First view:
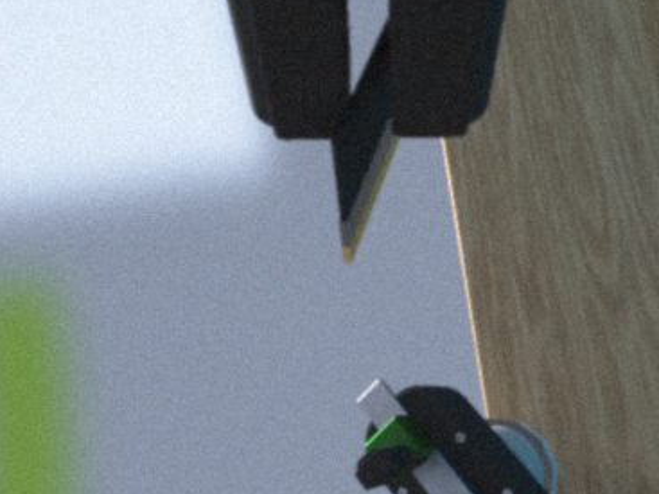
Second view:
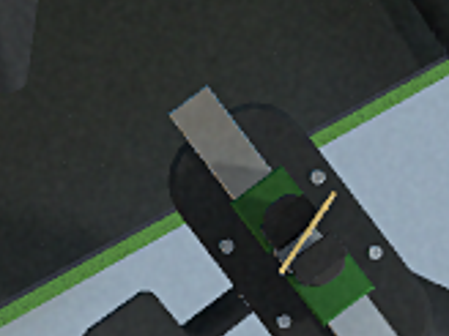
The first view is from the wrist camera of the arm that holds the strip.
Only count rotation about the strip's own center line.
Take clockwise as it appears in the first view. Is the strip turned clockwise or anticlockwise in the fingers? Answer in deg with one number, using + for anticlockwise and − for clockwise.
-19
